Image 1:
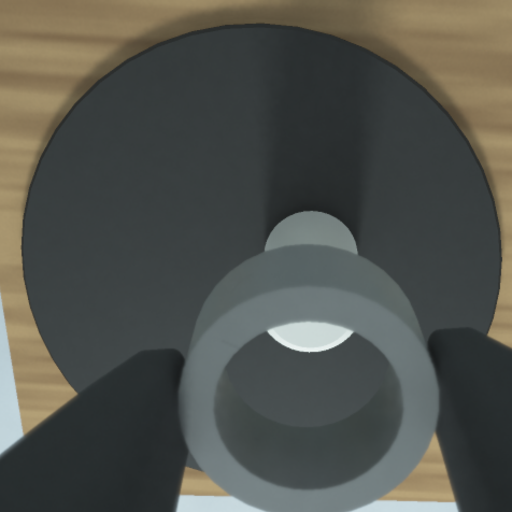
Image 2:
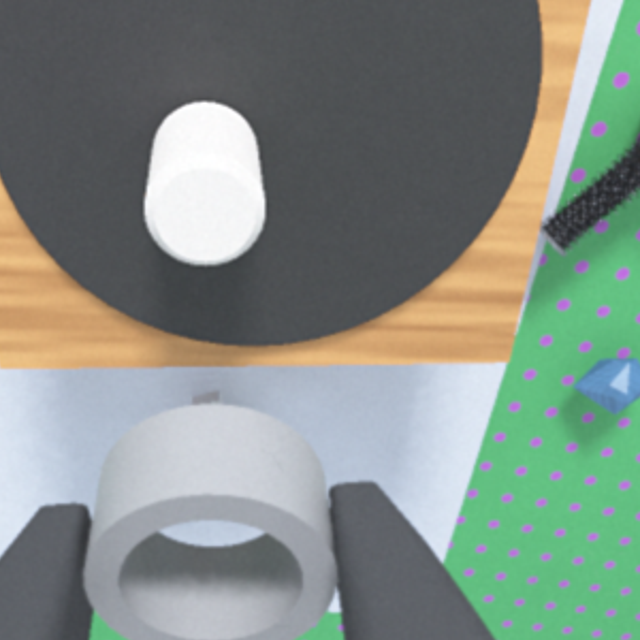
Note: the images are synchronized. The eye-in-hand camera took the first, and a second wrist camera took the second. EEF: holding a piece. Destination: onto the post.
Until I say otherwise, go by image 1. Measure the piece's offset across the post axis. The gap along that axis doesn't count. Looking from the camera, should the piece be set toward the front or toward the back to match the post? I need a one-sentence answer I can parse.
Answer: It should be set toward the back.

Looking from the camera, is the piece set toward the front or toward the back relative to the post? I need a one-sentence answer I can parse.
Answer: It is set toward the front.

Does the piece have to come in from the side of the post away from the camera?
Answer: No

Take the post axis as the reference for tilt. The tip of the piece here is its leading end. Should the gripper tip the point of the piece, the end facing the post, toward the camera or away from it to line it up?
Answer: Toward the camera
